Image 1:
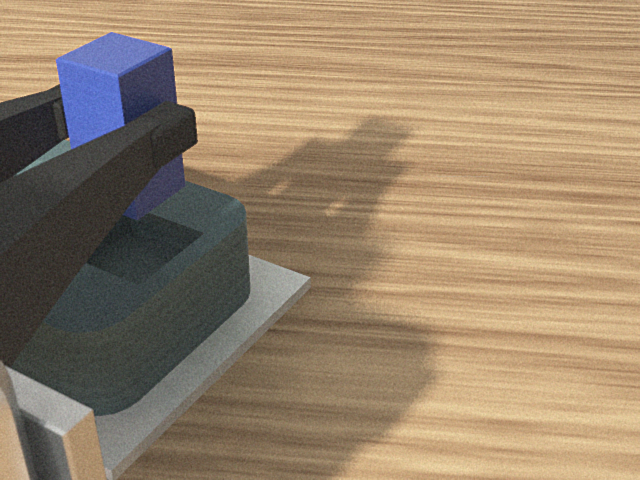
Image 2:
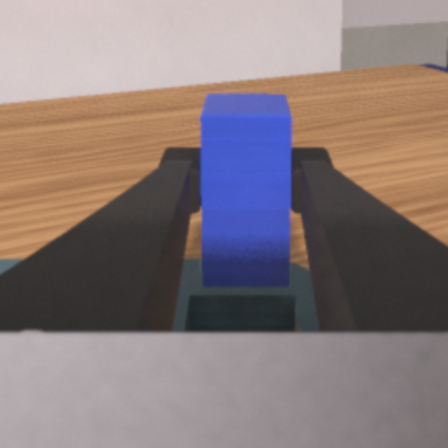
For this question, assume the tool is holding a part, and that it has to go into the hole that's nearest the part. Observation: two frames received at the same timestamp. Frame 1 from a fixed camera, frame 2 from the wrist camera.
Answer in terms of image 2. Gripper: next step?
It's lined up and straight, so slide it straight in.

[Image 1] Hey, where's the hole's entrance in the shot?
x=133, y=242

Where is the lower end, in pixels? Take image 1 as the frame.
x=133, y=194

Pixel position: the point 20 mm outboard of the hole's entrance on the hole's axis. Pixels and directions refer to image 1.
x=123, y=175

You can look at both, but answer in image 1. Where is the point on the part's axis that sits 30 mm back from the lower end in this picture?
x=118, y=83

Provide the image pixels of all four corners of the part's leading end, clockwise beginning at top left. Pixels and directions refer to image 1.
x=83, y=200, x=130, y=169, x=182, y=187, x=137, y=220

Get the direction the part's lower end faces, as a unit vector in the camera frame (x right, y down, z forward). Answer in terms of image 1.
[0.00, 0.82, 0.57]

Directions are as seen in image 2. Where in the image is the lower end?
x=245, y=265

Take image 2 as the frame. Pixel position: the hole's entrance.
x=242, y=327

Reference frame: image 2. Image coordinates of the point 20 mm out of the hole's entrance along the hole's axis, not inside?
x=242, y=244

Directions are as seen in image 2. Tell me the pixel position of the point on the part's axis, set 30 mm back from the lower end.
x=246, y=137

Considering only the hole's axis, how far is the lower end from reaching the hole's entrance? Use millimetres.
14.2 mm

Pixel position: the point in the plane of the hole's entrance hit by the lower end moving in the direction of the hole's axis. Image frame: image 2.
x=245, y=323

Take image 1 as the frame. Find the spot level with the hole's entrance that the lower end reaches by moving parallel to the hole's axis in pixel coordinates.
x=139, y=240

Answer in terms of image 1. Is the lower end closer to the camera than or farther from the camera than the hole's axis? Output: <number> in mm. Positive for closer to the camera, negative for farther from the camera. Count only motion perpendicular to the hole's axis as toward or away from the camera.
-0.5
